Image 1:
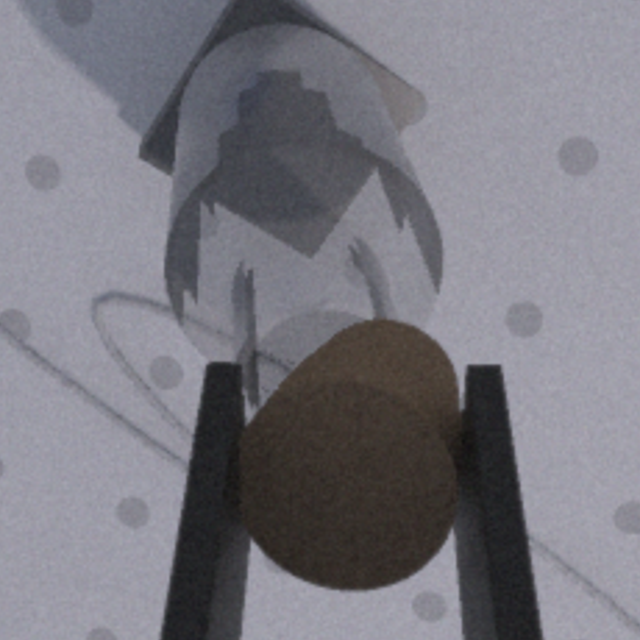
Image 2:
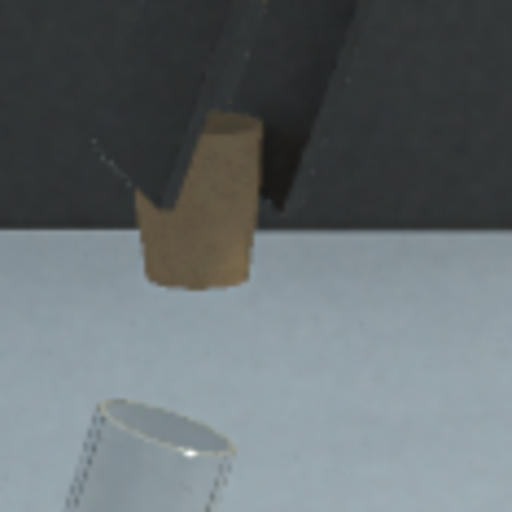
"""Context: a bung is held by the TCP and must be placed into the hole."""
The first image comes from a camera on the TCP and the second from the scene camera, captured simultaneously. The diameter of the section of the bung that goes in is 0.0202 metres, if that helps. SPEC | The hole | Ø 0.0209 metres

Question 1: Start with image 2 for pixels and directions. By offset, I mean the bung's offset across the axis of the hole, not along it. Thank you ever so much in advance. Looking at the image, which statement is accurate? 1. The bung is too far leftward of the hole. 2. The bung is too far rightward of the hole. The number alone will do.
1
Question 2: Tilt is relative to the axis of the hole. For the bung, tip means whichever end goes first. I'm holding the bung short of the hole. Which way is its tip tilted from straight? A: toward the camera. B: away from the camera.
B
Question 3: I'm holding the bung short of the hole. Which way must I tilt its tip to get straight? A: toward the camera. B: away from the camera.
A
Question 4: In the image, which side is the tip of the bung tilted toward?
Right
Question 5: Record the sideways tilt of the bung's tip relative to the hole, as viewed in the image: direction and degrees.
Right, 17.5°
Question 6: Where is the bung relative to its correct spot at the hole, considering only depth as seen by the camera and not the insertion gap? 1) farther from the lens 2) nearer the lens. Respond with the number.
1
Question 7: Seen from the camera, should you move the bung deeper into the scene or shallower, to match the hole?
Shallower
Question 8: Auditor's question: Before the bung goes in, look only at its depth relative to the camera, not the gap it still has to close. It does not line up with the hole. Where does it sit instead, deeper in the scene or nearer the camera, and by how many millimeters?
Deeper in the scene, 11.7 mm
